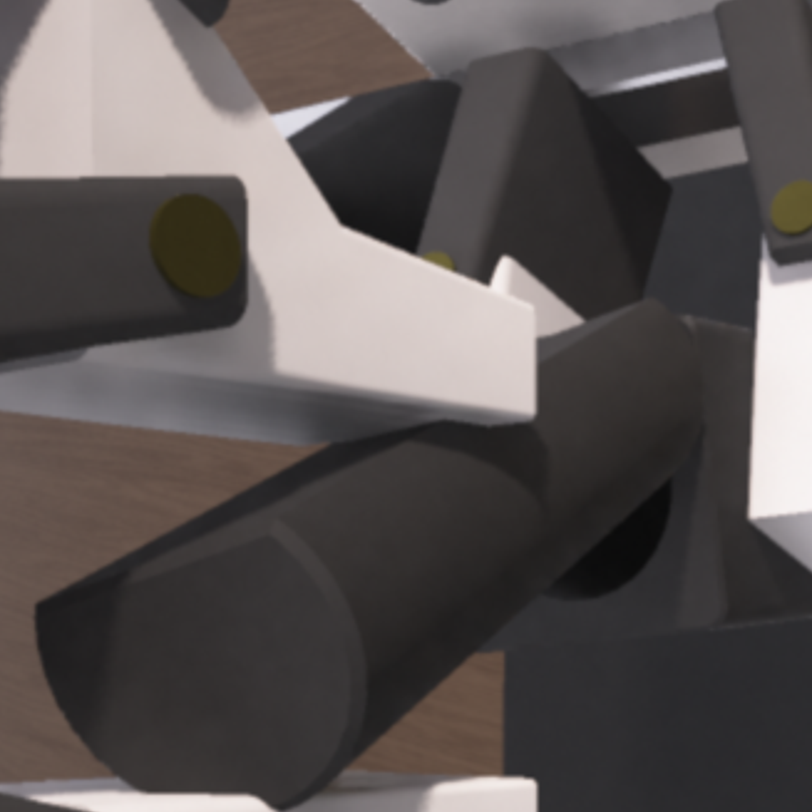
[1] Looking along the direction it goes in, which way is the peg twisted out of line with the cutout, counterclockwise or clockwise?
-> It's twisted 10° counterclockwise out of line.
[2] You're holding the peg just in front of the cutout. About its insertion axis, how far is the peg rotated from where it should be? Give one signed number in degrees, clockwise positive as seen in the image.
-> -10°
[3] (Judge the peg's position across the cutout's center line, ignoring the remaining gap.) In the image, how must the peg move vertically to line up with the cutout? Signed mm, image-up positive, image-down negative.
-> -8 mm
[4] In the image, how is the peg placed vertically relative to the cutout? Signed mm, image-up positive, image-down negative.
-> +8 mm
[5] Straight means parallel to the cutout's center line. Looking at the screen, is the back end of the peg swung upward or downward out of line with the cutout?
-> downward
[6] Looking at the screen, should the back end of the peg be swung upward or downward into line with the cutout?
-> upward
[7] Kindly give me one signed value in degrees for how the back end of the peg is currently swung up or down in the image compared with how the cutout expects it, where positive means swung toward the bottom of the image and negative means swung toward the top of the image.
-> +15°
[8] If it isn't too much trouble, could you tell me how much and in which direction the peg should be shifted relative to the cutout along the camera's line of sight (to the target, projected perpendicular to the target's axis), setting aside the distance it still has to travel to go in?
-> 3 mm away from the camera
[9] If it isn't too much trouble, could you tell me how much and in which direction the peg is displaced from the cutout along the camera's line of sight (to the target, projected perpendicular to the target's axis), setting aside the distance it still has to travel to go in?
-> 3 mm toward the camera
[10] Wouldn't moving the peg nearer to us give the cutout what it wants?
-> No
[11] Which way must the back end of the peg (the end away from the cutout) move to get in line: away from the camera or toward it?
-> Away from the camera
